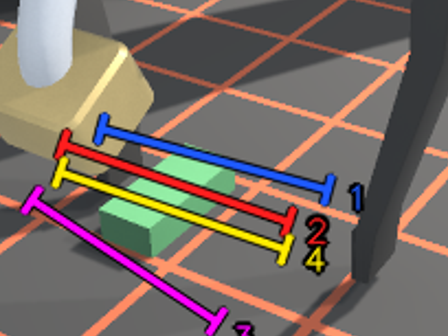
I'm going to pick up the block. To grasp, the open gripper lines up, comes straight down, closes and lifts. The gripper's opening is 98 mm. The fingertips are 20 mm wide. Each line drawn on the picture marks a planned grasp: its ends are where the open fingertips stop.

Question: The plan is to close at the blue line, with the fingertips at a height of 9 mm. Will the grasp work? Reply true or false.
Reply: true
